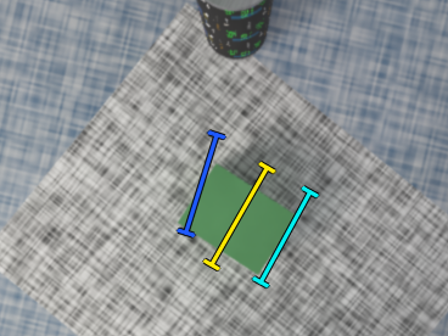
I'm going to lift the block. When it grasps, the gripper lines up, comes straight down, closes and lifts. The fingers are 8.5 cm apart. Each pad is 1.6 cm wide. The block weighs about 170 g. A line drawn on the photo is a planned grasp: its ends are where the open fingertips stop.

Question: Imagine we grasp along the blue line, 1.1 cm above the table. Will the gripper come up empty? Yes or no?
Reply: Yes
